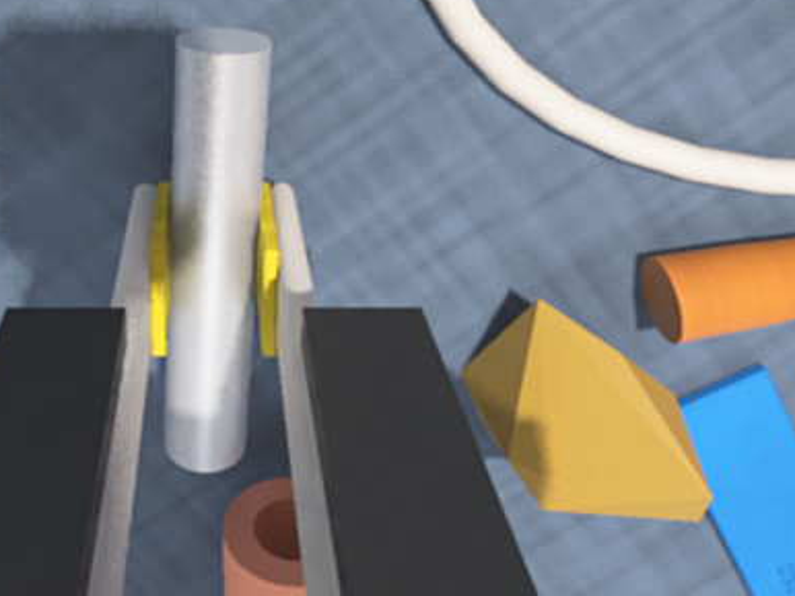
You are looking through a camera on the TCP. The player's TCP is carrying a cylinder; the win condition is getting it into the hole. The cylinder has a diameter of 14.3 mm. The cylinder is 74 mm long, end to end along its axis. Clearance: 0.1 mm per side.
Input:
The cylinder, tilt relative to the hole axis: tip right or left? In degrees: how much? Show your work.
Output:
Tip at (204, 442)
50 mm back along its center line: (217, 186)
If it were straight, that would be at (197, 181)
The difference has a component of 20.4 px right
At about 6.27 px/mm, that's 20.4 / 6.27 = 3.3 mm
Its back end leans asin(3.3 / 50) = 4° that way, so its tip points left
Answer: 4 degrees left
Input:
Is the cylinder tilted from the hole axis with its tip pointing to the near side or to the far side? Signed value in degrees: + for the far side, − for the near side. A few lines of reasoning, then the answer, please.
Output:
If it were straight, the cylinder would be seen about 51° from end-on
It's seen about 49° from end-on
Its back end leans 51 - 49 = 2° to the near side, so its tip points to the far side
Answer: 2
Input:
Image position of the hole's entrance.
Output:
(292, 528)
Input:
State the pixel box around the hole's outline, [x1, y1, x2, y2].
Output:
[253, 498, 333, 560]
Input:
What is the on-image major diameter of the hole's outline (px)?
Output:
80
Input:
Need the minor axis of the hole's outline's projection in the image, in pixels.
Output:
62
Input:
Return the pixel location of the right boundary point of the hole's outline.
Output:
(333, 528)
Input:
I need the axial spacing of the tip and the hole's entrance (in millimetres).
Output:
18.3
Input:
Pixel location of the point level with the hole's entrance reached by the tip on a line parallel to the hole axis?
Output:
(207, 525)
